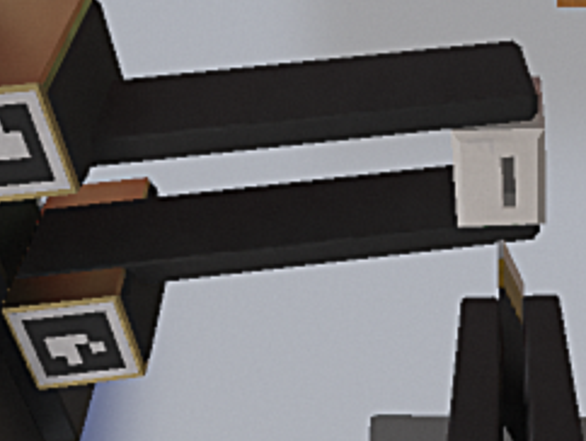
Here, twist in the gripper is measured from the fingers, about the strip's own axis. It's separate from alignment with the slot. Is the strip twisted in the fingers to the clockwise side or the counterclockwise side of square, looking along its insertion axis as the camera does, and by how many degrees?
the counterclockwise side, 19 degrees
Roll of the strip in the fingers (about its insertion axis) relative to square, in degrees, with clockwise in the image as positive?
-19°
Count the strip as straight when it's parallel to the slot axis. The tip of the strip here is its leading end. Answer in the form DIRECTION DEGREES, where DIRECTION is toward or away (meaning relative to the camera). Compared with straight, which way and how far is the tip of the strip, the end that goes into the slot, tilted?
away 2
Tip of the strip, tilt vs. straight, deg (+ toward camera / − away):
-2°
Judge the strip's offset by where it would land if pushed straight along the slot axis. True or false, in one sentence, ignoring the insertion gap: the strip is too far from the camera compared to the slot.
True, it is too far from the camera.
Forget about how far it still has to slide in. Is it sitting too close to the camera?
No
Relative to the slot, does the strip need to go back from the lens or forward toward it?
Forward toward the lens, 5.6 mm.
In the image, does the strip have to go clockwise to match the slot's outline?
Yes.
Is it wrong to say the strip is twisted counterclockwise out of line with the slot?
No
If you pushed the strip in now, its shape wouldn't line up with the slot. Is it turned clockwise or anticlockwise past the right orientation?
It's turned anticlockwise past it.
